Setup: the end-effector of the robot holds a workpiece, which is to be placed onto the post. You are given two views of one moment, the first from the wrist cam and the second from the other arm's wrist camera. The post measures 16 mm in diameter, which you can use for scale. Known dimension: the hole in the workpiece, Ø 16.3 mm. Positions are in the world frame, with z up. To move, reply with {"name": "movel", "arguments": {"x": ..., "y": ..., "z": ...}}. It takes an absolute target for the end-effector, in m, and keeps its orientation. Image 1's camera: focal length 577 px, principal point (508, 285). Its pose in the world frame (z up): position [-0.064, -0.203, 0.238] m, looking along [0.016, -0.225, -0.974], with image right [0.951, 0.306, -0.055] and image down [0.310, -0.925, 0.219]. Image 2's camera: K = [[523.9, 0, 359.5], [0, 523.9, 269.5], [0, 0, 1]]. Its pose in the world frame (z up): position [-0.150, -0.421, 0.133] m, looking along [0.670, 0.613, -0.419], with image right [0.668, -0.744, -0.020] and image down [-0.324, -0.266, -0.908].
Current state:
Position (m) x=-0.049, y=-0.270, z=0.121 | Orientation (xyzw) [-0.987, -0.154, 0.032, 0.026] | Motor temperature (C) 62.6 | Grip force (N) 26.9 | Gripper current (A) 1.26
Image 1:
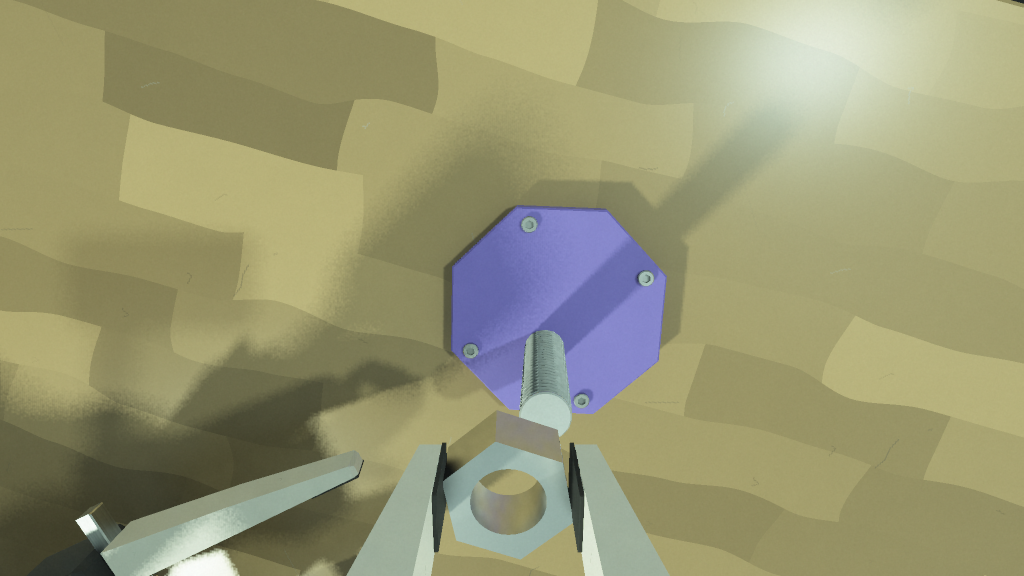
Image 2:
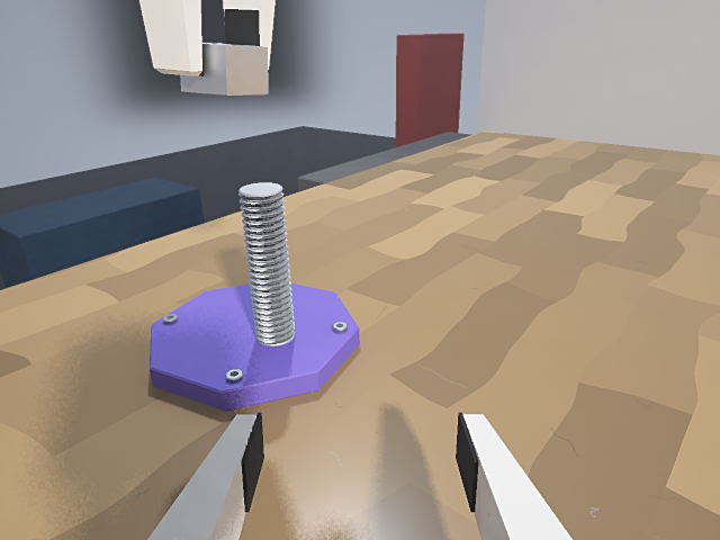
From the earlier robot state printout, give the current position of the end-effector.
x=-0.049, y=-0.270, z=0.121
